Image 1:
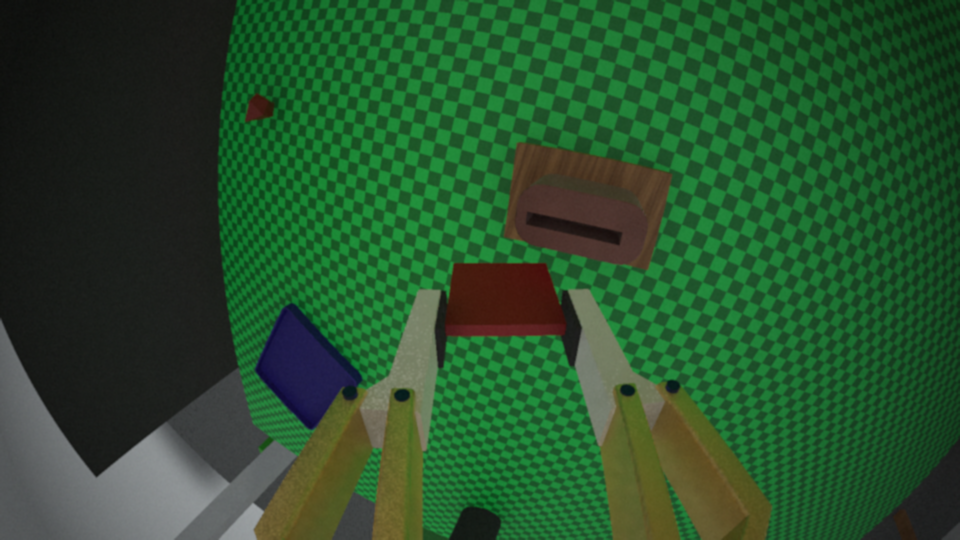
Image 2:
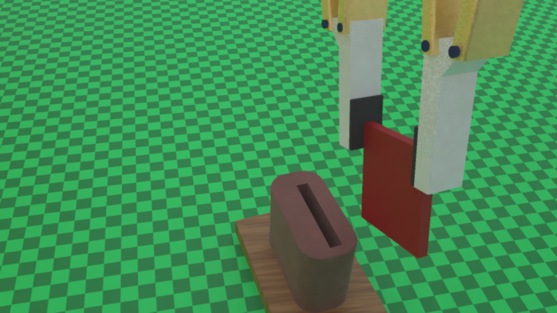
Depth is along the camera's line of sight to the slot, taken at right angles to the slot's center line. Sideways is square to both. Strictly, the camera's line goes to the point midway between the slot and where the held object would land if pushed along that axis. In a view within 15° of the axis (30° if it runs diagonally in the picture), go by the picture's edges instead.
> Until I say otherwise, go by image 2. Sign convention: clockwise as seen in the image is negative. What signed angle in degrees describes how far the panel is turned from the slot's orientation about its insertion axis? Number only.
6
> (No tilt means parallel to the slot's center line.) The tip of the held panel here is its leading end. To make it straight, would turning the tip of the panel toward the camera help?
No
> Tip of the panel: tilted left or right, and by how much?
Right by 7°
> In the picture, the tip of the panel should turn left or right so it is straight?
left
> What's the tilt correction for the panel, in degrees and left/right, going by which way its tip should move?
7° left
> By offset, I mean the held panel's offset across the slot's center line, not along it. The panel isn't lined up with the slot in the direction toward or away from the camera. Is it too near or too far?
Too near
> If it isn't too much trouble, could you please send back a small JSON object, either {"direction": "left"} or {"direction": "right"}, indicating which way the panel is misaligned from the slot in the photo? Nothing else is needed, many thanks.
{"direction": "right"}
